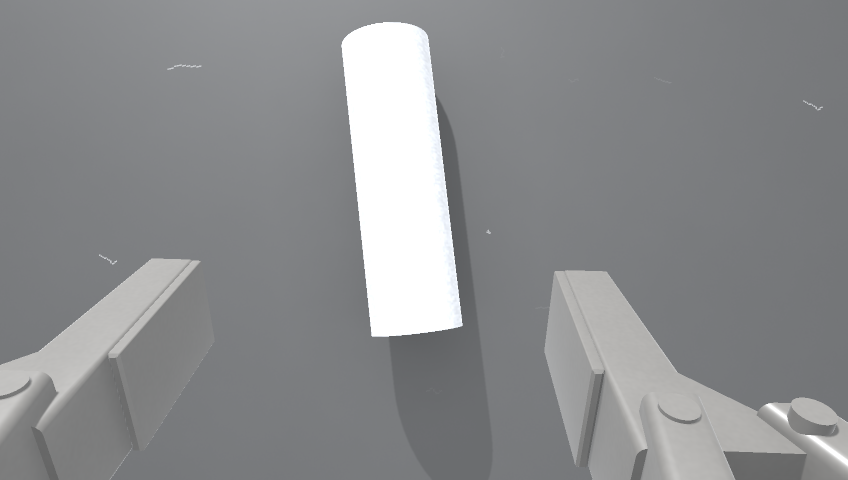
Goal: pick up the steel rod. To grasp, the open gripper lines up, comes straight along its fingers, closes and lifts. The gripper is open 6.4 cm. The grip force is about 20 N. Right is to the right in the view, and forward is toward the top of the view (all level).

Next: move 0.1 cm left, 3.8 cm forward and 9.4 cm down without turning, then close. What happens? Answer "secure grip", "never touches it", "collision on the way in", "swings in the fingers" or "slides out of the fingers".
slides out of the fingers
